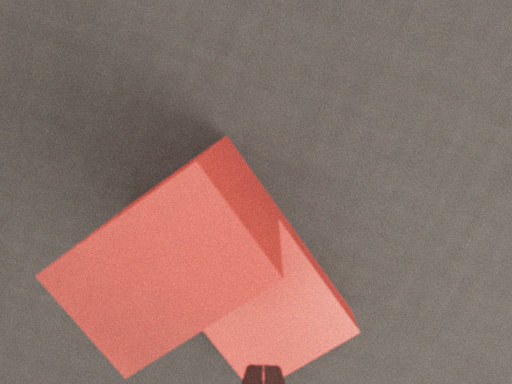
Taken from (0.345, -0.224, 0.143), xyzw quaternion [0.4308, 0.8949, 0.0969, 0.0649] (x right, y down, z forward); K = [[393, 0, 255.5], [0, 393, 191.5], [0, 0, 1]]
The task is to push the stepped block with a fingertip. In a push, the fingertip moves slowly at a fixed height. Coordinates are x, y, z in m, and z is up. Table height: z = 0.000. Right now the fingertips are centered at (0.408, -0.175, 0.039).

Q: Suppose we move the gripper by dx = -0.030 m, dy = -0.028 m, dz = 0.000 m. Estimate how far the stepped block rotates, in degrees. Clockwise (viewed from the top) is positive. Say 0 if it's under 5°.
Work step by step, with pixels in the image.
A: The push goes from (263, 370) to (253, 243).
In the image, it goes mostly up.
The center of mass is at (212, 255). Projected to the push's height, it's at (204, 276).
The push's line passes right of the center of mass.
Pushing up, right of the center of mass, turns it counterclockwise.
Answer: -15
